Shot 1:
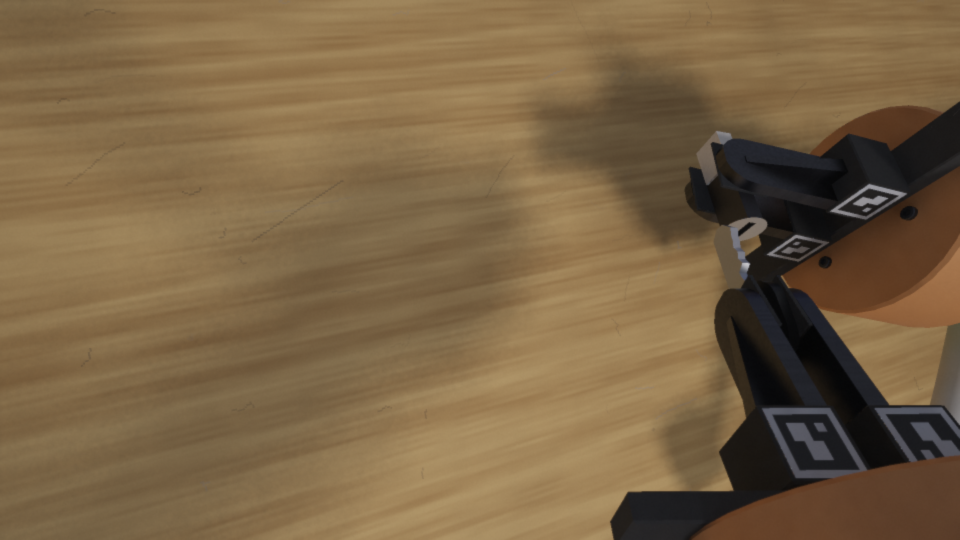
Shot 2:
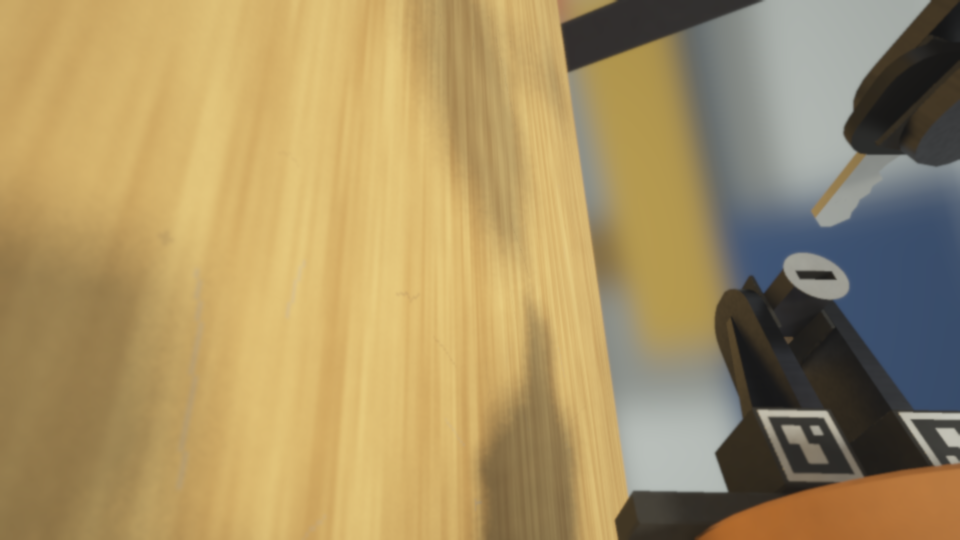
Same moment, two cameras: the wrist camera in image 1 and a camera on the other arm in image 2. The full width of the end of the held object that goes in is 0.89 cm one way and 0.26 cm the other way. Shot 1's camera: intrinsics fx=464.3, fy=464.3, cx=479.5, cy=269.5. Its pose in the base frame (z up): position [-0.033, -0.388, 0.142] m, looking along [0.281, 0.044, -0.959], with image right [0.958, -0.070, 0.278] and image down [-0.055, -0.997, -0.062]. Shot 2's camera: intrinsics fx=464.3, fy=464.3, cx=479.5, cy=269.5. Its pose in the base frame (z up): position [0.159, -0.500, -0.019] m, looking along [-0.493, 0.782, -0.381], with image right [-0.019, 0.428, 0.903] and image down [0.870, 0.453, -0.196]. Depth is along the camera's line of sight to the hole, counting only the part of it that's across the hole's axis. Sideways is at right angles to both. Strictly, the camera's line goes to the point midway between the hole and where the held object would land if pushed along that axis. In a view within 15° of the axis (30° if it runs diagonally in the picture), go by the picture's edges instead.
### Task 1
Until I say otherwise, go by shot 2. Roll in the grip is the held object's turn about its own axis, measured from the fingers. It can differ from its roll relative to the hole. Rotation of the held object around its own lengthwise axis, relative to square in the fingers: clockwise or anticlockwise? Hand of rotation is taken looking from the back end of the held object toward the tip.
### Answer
Clockwise

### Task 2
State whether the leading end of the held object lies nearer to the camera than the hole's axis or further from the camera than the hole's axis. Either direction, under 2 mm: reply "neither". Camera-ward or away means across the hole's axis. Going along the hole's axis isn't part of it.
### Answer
Further

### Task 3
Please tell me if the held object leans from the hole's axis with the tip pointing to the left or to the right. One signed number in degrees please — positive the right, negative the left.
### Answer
-1

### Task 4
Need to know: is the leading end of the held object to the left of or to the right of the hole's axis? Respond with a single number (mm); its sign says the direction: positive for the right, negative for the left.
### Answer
-6.3

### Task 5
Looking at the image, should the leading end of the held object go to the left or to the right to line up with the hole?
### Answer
Right
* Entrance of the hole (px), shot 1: x=743, y=230
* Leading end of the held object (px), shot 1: x=722, y=227
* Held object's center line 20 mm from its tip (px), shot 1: x=741, y=281
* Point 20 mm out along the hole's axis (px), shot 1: x=760, y=280
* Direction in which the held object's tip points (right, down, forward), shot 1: [-0.04, -0.87, 0.49]
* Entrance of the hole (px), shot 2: x=815, y=275
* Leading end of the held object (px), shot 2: x=823, y=222
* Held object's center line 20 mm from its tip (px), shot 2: x=875, y=161
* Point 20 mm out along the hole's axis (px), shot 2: x=867, y=216
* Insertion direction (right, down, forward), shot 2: [0.00, 0.64, 0.77]
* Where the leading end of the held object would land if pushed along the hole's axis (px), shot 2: x=813, y=235
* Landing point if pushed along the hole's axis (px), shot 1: x=718, y=216

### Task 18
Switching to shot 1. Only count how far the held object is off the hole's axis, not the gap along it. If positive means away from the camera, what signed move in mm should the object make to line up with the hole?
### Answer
+13.9 mm

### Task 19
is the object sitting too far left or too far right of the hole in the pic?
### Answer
too far left

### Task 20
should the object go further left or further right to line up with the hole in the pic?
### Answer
further right
